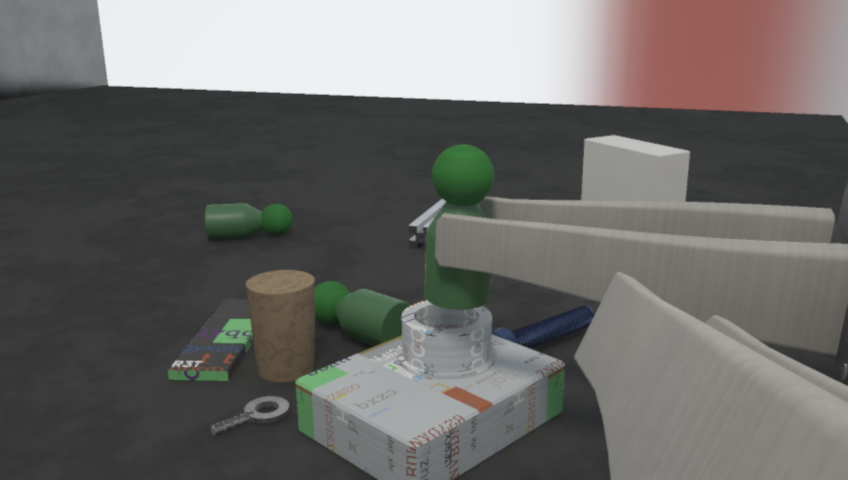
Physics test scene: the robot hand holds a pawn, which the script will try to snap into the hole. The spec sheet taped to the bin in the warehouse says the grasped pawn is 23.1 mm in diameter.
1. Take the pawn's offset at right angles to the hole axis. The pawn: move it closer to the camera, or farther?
Farther
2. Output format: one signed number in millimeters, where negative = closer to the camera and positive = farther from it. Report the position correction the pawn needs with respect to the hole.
12.6
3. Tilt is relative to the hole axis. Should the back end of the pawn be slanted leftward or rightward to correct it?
It should be slanted leftward.
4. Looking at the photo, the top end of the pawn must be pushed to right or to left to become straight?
left
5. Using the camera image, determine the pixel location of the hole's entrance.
(446,315)
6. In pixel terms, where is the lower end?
(457,297)
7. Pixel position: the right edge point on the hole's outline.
(479,315)
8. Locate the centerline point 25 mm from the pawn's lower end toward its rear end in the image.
(460,229)
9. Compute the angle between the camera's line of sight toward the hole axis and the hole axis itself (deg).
67
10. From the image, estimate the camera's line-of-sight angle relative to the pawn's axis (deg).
68
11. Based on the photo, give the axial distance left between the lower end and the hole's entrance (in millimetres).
12.2
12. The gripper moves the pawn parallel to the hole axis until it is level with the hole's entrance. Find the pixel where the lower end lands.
(456,329)
